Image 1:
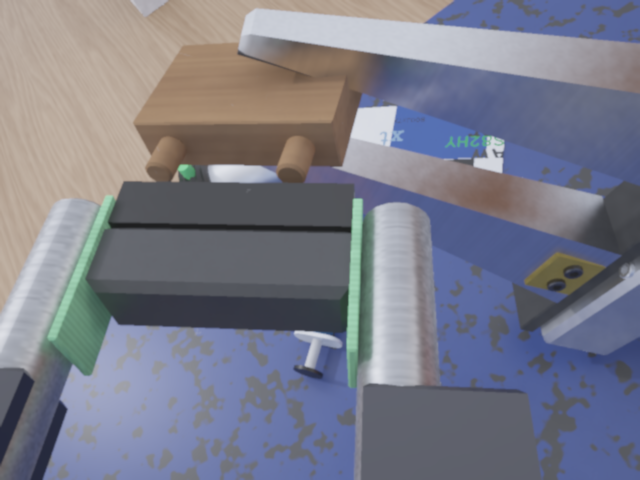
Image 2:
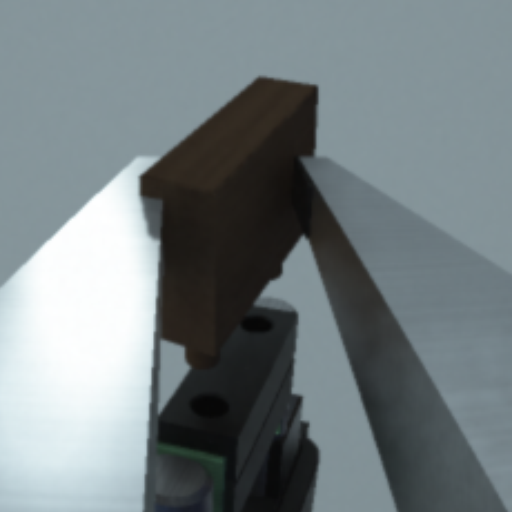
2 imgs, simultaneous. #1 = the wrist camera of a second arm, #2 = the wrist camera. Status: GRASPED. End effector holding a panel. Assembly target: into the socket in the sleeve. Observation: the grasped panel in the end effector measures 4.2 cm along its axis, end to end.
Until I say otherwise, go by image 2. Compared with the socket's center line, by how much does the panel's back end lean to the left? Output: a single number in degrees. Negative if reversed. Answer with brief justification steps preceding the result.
Leading end at x=237, y=314
30 mm back along its center line: x=239, y=184
If it were straight, that would be at x=243, y=174
The difference has a component of 3.0 px to the left
At about 5.45 px/mm, that's 3.0 / 5.45 = 0.6 mm
Its back end leans asin(0.6 / 30) = 1° that way, so its leading end points to the right
Answer: +1

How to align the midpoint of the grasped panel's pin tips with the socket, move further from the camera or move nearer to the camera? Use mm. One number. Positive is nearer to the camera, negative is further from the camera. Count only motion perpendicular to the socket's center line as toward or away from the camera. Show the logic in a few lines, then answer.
Image 2: leading end at x=237, y=314, socket at x=235, y=361
Image 1: leading end at x=221, y=175, socket at x=243, y=207
Let g be the gap along the axis, d the offset away from image 2's camera, and s the offset to the right in image 2
s ≈ 0.0 mm
In image 2 it looks 9.5 mm out along the axis: 0.83 g + 0.56 d = 9.5
In image 1 it looks -5.8 mm across the axis (right is positive): -1.0 d + 0.03 s = -5.8
Solving: g = 7.5 mm, d = 5.8 mm
Answer: +5.8

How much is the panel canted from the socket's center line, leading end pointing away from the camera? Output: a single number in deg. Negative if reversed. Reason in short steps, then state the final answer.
Leading end at x=237, y=314
30 mm back along its center line: x=239, y=184
If it were straight, that would be at x=243, y=174
The difference has a component of 8.1 px nearer to the camera
At about 1.89 px/mm, that's 8.1 / 1.89 = 4.3 mm
Its back end leans asin(4.3 / 30) = 8° that way, so its leading end points further from the camera
Answer: +8

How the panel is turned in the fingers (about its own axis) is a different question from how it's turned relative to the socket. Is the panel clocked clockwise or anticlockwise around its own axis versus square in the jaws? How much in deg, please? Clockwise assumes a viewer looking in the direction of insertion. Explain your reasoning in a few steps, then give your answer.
Across its leading end, its midline runs from x=223, y=310 to x=251, y=318
Square in the fingers, that would run from x=222, y=315 to x=253, y=313
So it's rolled about 28° clockwise
Answer: 28° clockwise

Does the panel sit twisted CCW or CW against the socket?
It sits twisted 8° CW.

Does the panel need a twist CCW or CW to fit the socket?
It needs an 8° twist CCW.

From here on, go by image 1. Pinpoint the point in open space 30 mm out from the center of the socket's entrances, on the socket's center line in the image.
x=262, y=112

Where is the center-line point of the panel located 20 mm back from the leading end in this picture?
x=249, y=116

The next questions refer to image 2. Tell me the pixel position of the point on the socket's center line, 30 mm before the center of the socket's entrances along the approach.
x=241, y=224

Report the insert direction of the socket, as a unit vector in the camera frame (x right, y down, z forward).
[-0.01, 0.97, 0.23]

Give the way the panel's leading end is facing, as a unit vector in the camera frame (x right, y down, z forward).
[0.03, 0.93, 0.37]

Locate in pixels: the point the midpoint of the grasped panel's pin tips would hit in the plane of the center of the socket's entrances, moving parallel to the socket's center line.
x=236, y=345

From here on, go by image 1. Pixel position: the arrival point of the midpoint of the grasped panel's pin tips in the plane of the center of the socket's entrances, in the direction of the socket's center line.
x=215, y=201
